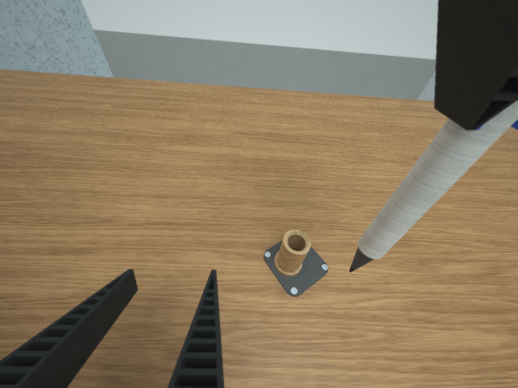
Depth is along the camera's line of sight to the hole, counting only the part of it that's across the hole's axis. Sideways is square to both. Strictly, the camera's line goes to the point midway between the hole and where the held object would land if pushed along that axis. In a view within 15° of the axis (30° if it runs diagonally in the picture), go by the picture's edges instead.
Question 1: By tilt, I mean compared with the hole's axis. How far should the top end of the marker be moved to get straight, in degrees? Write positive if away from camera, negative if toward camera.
-4.8°

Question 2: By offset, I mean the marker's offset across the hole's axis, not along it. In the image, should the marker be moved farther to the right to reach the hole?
No
